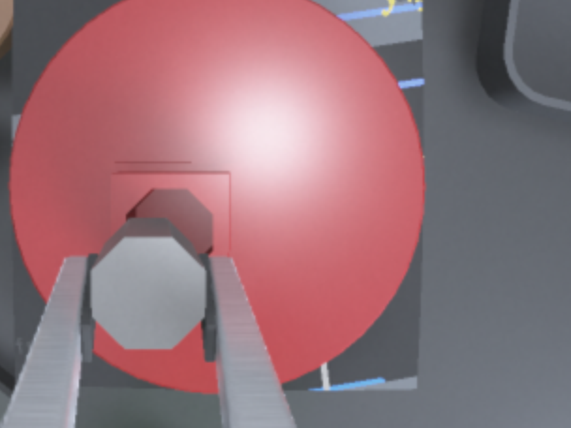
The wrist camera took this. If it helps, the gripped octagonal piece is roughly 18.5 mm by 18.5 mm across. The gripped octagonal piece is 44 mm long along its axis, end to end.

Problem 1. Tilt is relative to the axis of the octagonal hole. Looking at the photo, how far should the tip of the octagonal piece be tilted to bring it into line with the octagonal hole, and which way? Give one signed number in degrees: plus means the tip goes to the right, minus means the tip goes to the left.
6°
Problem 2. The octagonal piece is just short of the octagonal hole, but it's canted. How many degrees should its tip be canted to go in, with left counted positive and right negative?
-6°
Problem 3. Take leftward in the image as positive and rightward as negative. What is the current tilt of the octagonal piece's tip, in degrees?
6°
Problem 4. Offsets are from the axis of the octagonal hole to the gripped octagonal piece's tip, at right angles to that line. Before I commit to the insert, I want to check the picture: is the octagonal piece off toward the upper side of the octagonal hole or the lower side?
It's off toward the lower side in the picture.
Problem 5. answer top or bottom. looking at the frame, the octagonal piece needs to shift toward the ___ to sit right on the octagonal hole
top
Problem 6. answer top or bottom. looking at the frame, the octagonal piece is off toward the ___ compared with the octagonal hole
bottom
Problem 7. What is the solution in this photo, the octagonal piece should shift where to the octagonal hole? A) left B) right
B
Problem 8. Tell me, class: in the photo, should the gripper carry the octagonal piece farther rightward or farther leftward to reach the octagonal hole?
It should carry it farther rightward.
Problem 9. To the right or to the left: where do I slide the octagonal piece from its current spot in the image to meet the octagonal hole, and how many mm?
To the right, 4.2 mm
